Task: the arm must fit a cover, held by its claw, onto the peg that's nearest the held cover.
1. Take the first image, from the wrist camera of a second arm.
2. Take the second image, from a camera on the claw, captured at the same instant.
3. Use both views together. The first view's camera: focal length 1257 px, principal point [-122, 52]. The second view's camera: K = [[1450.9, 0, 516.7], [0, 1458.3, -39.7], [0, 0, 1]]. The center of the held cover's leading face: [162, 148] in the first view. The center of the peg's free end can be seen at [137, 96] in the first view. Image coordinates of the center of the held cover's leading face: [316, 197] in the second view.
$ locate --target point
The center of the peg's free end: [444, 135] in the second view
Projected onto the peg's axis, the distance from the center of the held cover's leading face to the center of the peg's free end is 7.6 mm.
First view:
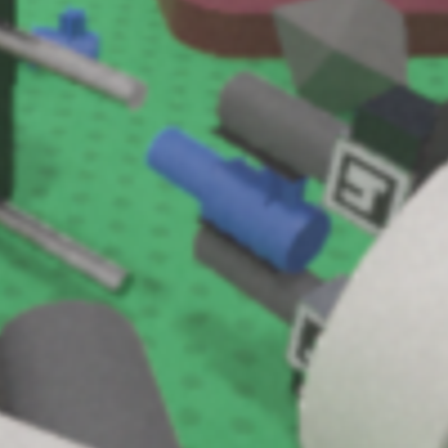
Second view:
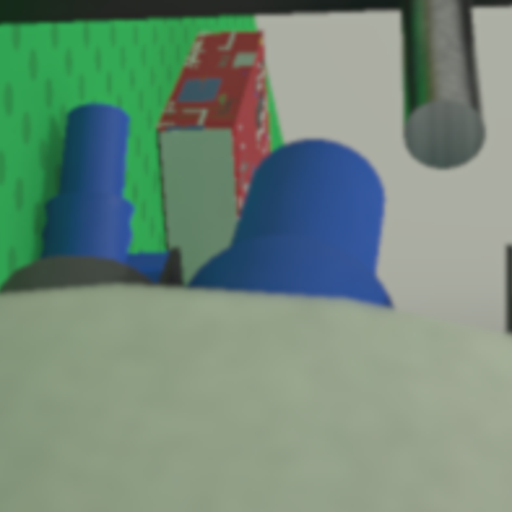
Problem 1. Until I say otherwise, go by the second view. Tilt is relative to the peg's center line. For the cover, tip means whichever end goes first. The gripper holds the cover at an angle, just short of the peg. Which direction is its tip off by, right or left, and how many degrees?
Right, 4.0 degrees
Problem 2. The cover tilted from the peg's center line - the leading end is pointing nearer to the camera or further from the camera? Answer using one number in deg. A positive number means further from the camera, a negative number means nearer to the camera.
5.8
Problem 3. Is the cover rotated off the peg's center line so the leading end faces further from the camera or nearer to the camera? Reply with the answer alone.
Further
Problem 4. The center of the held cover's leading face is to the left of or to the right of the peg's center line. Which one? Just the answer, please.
Left
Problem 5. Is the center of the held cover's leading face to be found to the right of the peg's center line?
No
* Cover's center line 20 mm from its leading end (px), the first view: [230, 191]
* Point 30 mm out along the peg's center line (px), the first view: [249, 146]
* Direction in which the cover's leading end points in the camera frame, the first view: [-0.57, -0.42, 0.70]
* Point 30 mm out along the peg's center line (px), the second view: [461, 378]
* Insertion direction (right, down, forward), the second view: [-0.08, -0.45, 0.89]
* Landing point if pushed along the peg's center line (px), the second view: [320, 145]
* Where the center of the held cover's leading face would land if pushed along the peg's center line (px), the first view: [136, 135]
